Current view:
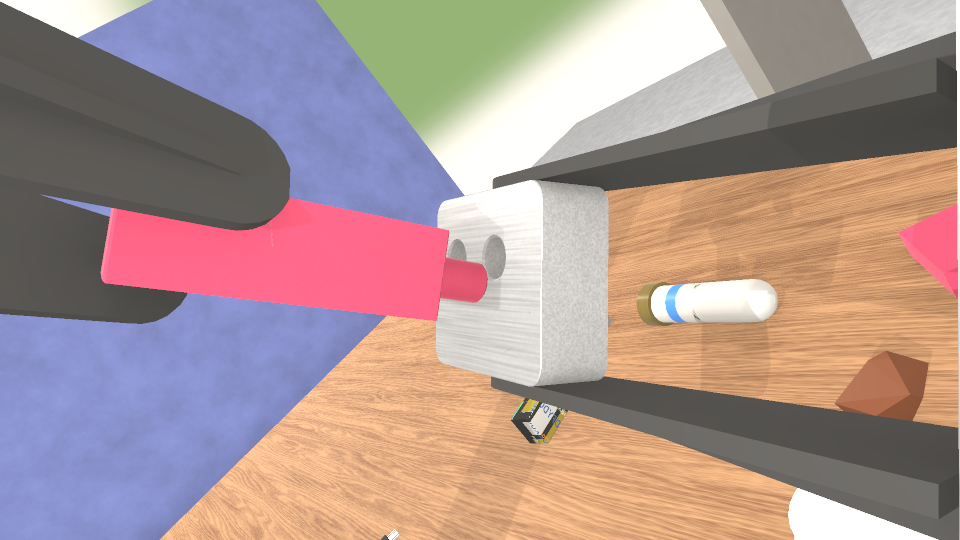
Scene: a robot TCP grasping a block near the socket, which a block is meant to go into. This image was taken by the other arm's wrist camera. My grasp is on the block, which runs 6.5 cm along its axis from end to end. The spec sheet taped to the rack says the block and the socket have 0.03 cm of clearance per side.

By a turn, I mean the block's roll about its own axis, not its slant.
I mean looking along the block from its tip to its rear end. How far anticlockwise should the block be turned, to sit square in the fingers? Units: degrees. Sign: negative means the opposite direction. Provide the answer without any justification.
-26
